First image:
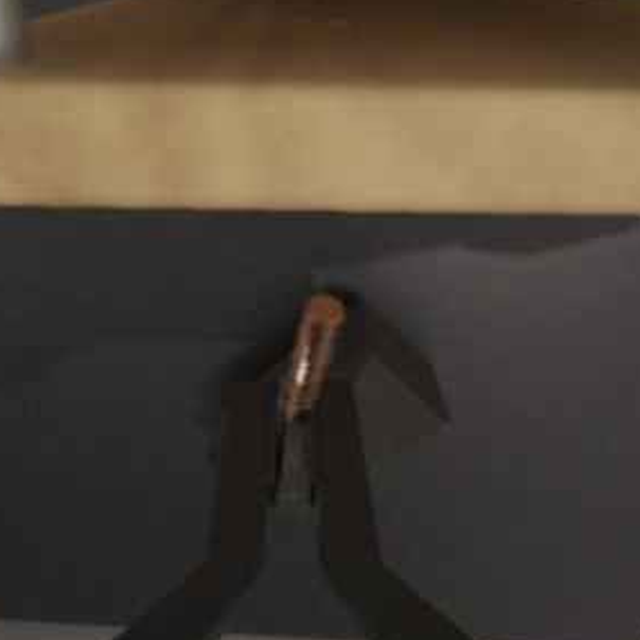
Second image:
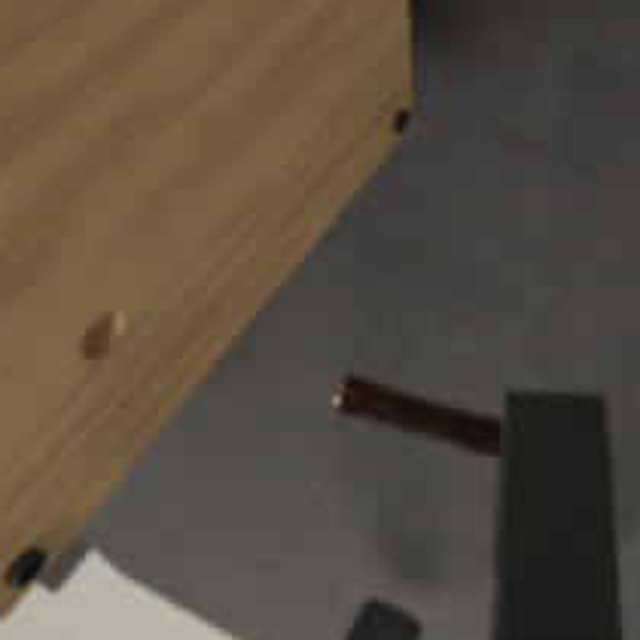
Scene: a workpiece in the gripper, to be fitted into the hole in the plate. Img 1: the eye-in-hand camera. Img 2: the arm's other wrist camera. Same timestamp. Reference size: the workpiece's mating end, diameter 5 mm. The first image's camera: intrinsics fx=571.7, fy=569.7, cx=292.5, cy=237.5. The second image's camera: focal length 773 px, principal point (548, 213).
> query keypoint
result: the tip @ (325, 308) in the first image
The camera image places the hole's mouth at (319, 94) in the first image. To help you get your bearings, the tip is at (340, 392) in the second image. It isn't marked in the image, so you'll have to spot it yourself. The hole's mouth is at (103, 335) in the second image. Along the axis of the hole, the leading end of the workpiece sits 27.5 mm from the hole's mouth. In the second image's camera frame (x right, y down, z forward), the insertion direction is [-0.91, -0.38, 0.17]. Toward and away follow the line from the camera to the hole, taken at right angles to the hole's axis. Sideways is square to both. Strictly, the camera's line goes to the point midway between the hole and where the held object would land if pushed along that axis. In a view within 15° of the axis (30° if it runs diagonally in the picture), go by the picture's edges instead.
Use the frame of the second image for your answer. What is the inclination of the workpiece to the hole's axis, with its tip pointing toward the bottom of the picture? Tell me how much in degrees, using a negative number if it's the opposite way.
9
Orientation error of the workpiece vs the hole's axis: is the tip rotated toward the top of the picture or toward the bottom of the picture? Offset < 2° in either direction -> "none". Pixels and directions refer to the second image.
down
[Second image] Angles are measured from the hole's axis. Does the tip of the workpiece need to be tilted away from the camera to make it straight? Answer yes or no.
yes
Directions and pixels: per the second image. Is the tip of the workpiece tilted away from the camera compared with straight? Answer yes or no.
no
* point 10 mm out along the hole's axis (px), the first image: (315, 193)
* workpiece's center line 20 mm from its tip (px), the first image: (298, 402)
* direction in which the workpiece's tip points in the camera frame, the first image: [0.16, -0.76, -0.63]
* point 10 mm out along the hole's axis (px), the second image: (177, 372)
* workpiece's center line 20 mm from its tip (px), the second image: (517, 444)
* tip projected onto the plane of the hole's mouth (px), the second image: (131, 292)
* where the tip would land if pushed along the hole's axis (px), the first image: (336, 83)
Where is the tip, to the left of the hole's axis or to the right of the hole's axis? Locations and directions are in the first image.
right
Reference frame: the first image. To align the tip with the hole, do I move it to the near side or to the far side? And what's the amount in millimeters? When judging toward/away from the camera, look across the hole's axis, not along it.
5.2 mm to the near side
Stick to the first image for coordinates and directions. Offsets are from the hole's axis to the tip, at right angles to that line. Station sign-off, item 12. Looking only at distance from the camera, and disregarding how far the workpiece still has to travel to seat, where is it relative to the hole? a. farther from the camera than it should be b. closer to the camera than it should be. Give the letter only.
a
